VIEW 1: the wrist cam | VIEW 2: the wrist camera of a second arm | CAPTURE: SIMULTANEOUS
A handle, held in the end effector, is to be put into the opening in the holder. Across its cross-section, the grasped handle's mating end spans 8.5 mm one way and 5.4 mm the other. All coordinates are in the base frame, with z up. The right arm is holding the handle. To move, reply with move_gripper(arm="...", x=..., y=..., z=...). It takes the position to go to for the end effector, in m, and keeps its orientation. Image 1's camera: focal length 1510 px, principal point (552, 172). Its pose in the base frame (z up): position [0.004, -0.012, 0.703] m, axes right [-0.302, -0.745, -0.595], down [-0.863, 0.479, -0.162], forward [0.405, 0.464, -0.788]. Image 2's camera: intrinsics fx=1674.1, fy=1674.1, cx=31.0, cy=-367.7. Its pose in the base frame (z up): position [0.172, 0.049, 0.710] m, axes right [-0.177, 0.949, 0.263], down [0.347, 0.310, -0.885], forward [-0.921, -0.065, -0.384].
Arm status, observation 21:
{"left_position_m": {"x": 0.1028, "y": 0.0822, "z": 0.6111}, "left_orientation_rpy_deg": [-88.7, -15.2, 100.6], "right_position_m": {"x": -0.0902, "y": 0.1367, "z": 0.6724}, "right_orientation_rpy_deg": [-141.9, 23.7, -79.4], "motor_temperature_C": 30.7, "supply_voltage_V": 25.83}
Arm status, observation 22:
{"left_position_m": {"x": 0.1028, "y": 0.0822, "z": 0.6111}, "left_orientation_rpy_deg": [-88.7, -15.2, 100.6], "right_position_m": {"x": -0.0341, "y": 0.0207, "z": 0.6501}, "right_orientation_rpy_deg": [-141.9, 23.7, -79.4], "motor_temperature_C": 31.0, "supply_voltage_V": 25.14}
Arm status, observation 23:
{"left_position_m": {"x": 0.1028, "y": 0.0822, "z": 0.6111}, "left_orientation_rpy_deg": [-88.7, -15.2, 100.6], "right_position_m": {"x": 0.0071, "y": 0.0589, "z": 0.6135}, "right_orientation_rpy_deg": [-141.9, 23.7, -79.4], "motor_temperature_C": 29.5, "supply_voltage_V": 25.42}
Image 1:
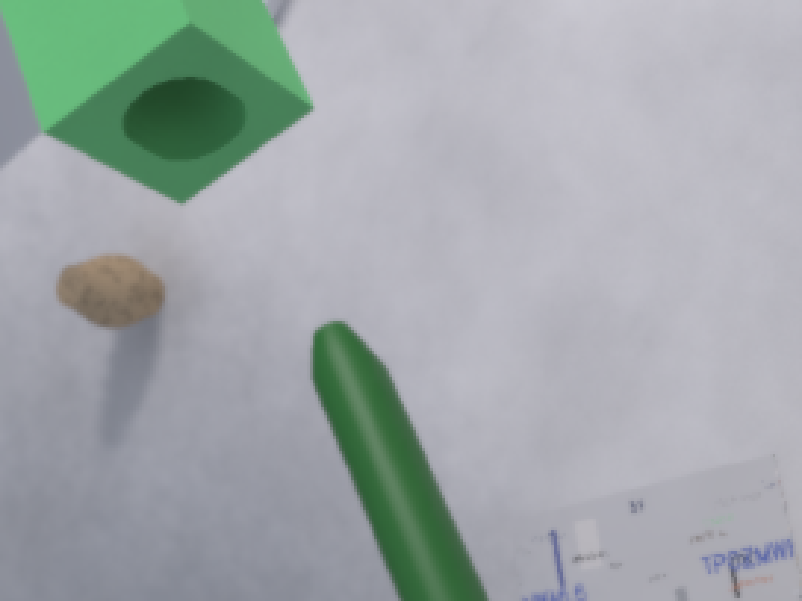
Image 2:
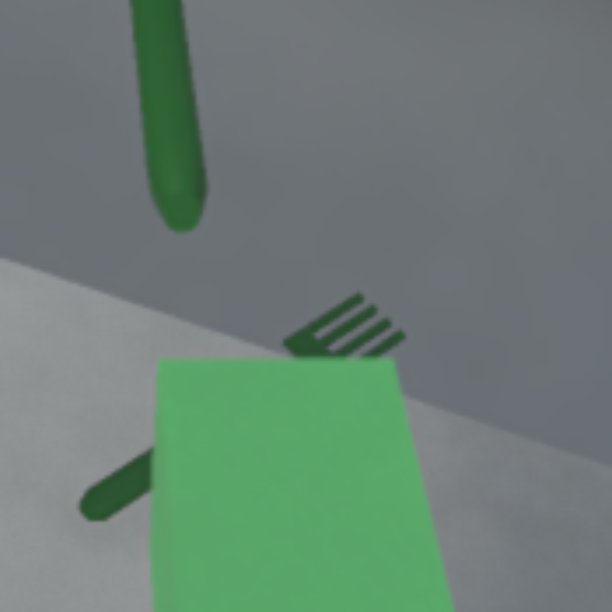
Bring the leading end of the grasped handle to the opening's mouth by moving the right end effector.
move_gripper(arm="right", x=0.0332, y=0.0673, z=0.6161)
